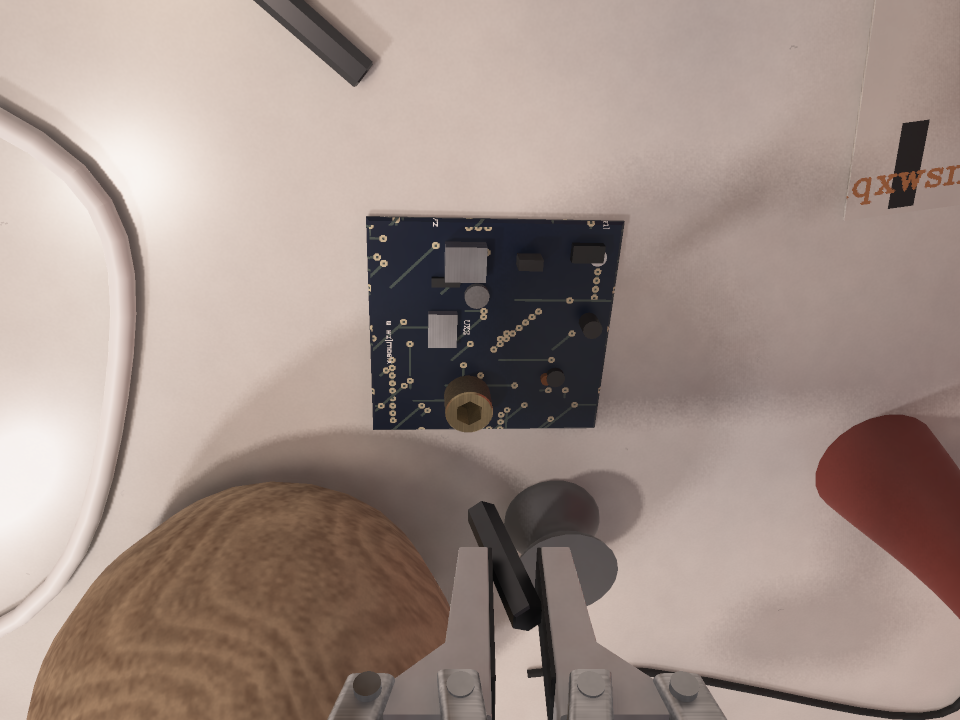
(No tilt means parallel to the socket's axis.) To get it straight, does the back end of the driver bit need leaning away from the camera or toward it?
Toward the camera
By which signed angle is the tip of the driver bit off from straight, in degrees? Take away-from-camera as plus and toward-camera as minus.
-2°
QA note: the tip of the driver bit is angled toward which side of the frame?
Left
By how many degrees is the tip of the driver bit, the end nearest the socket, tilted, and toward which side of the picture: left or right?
12° to the left
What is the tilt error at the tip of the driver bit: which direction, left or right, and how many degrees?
Left, 12°
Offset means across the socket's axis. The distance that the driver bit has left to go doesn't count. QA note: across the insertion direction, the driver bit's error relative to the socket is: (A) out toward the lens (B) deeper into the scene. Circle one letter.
B
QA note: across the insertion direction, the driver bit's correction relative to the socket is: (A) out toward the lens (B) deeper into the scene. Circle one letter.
A
